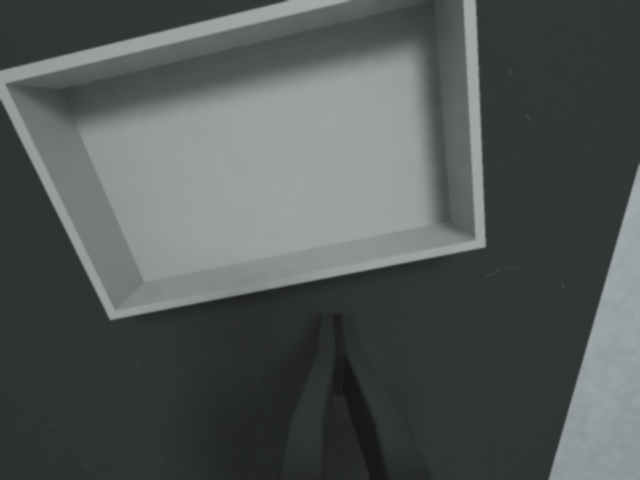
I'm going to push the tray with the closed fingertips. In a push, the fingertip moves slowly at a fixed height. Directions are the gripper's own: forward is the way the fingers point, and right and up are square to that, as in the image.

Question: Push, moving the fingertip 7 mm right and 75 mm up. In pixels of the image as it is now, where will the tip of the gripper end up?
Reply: [357, 188]

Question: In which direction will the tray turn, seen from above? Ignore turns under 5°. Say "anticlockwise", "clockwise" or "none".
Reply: anticlockwise

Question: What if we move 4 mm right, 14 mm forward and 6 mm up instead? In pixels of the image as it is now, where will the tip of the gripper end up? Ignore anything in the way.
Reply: [341, 308]

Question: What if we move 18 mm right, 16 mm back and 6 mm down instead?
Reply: [374, 363]

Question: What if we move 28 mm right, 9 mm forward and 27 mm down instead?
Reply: [381, 362]

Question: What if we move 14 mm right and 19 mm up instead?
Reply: [364, 301]

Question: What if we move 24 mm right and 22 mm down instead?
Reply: [378, 367]

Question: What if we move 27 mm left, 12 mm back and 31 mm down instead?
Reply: [282, 398]
